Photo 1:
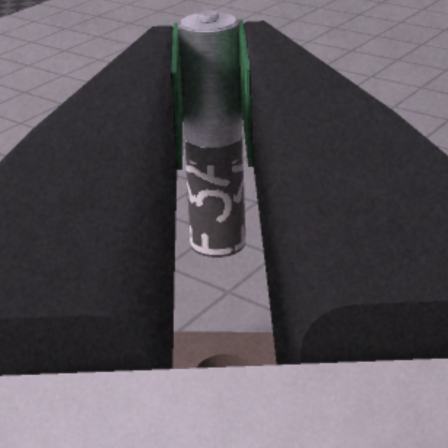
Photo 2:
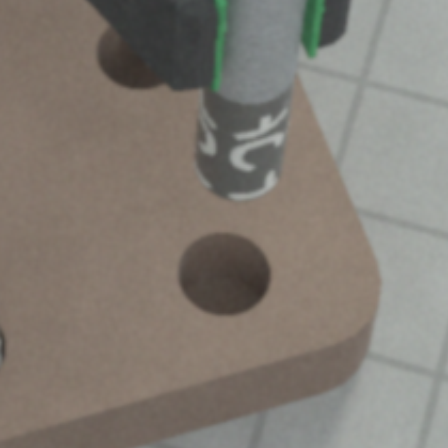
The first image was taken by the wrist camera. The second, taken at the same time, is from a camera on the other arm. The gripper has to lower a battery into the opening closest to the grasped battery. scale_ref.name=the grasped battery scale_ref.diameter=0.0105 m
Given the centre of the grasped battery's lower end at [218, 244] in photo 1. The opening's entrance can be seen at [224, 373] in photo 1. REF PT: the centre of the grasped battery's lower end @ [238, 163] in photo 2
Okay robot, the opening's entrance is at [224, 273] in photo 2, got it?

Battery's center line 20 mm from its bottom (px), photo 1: [213, 147]
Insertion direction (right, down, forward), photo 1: [0.06, 0.92, 0.38]
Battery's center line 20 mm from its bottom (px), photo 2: [247, 74]
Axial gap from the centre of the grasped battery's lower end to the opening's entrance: 29.1 mm
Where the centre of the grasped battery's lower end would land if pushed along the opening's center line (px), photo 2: [226, 278]
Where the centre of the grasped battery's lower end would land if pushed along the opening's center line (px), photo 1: [224, 371]
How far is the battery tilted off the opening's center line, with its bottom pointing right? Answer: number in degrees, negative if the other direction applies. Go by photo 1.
0
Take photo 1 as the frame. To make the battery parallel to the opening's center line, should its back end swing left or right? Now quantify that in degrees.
0 deg
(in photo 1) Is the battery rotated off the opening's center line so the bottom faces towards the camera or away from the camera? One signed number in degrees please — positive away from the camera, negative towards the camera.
-1
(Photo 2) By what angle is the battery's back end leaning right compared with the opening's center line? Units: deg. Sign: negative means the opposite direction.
0
